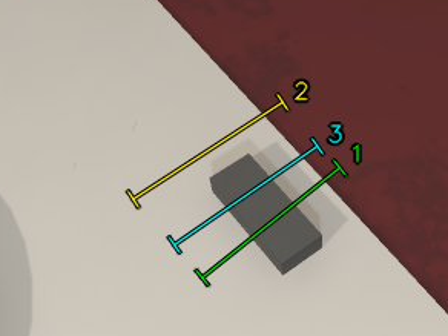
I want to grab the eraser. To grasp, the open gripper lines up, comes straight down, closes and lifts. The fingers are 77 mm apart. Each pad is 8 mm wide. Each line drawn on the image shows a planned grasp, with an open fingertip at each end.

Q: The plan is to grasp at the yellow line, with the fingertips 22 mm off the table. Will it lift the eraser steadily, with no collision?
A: No.
